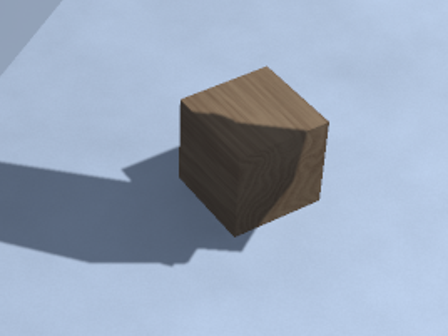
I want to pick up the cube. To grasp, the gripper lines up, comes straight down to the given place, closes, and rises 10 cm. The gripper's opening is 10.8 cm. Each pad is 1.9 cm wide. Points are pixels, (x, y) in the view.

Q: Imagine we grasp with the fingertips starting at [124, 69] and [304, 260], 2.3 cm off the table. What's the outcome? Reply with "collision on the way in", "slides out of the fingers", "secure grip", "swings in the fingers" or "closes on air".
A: secure grip
